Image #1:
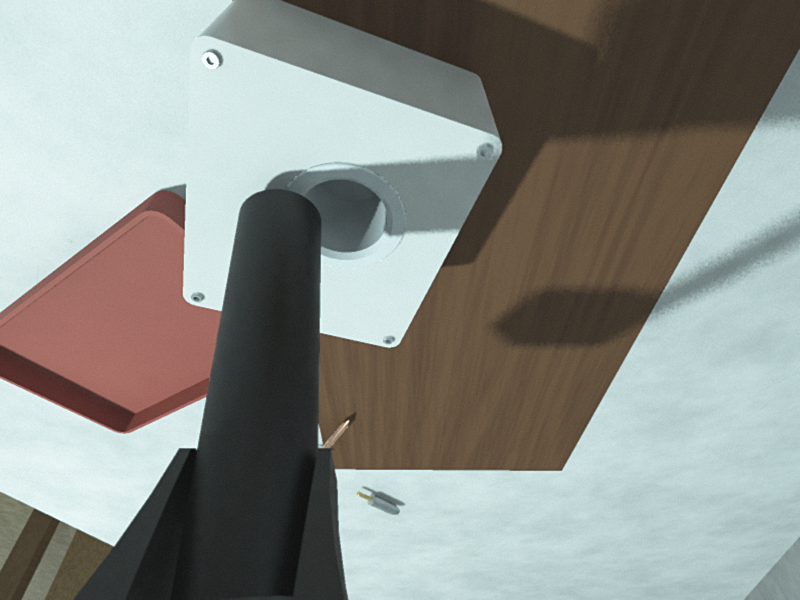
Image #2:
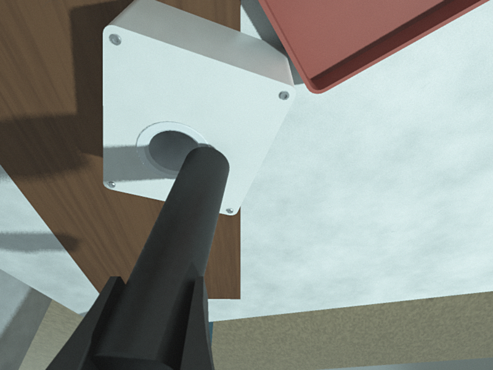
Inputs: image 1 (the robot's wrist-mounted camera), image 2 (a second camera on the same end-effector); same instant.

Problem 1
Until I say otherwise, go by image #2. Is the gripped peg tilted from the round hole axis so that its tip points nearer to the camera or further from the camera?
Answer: Further

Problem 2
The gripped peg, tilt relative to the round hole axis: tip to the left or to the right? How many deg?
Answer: 7° right

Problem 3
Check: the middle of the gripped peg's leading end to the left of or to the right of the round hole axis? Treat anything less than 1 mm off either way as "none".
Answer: Right

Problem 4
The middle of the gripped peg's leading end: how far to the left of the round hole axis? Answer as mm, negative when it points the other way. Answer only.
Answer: -19.9
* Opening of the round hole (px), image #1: (342, 221)
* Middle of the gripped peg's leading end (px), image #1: (280, 221)
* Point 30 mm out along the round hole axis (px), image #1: (334, 280)
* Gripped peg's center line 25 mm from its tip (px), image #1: (275, 278)
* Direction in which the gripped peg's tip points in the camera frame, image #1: [-0.09, -0.78, 0.62]
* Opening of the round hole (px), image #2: (174, 154)
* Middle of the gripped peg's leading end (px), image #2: (207, 166)
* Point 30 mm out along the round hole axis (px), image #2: (164, 191)
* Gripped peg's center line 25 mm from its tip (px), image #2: (197, 193)
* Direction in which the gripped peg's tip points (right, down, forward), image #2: [0.09, -0.61, 0.78]
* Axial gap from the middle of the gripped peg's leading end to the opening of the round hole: 5.8 mm
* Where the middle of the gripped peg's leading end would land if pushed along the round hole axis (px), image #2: (208, 159)
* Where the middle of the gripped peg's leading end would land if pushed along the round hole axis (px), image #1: (283, 211)

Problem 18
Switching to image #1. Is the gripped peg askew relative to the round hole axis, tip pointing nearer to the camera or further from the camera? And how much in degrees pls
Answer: 5° nearer

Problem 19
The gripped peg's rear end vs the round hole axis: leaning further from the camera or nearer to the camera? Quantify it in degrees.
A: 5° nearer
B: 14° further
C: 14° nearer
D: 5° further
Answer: D

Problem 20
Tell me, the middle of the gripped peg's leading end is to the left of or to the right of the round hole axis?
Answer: Left
